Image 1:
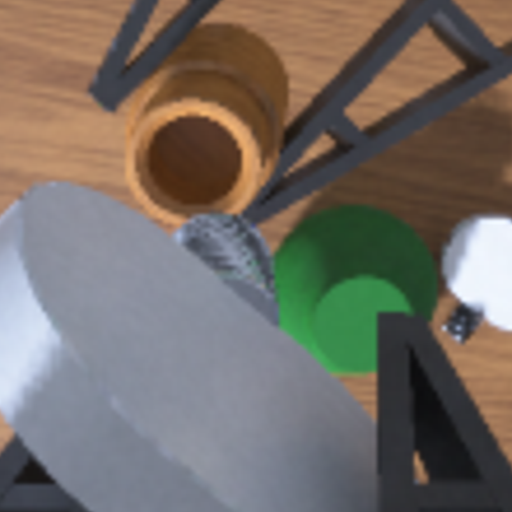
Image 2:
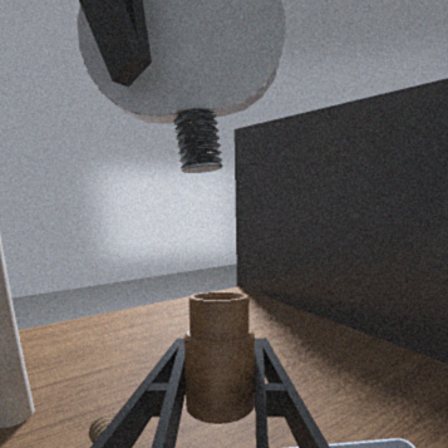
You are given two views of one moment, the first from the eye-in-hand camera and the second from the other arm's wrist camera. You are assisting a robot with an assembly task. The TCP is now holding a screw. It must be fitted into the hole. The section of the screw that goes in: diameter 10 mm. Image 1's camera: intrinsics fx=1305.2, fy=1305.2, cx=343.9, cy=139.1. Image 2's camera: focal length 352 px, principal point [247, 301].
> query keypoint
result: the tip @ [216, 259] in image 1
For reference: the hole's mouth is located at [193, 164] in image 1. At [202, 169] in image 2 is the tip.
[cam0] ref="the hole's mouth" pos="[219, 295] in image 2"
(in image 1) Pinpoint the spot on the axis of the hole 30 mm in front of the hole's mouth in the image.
[154, 271]
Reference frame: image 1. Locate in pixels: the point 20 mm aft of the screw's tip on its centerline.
[223, 375]
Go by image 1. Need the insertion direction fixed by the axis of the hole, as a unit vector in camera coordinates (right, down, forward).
[0.01, -0.31, 0.95]
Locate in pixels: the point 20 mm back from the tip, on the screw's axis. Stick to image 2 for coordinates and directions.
[188, 73]
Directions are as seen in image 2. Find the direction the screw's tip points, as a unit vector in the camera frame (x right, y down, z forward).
[0.12, 0.97, 0.22]
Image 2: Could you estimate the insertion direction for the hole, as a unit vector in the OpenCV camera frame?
[0.00, 0.99, 0.17]
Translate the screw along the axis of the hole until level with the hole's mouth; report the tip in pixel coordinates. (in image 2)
[205, 299]
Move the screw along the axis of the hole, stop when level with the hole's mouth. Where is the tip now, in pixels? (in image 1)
[244, 153]
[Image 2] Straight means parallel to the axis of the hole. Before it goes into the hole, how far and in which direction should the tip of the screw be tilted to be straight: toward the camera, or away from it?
2° toward the camera
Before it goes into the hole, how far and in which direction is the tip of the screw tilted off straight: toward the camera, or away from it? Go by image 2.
2° away from the camera
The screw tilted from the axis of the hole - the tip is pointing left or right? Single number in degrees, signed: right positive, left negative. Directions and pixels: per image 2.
7
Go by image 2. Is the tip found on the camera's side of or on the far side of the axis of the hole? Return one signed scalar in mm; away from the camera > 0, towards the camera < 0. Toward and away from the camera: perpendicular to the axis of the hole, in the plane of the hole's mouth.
-4.7
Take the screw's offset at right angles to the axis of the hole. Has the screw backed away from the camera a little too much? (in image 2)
No
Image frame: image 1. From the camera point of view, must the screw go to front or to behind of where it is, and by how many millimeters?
To behind, 3.0 mm
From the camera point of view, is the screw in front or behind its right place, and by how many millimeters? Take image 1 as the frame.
In front, 3.0 mm
